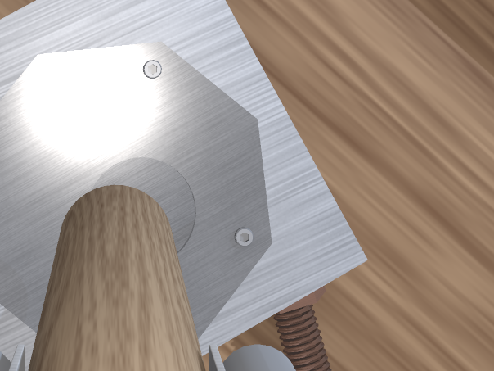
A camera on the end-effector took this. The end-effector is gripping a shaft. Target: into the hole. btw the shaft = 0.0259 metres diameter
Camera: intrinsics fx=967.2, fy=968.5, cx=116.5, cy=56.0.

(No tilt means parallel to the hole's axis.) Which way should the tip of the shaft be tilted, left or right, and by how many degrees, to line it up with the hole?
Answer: Left, 4 degrees
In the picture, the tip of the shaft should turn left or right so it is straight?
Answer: left
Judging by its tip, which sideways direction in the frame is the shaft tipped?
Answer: Right
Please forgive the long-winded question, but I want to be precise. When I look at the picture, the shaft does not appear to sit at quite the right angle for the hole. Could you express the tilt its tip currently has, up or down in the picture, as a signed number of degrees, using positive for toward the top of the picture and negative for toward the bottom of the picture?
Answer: +7°
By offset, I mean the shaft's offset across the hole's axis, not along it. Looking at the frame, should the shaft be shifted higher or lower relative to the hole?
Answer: Higher
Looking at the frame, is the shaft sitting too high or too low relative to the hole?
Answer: Too low
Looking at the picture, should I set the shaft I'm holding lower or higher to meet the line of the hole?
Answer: higher
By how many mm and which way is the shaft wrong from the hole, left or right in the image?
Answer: 8 mm left
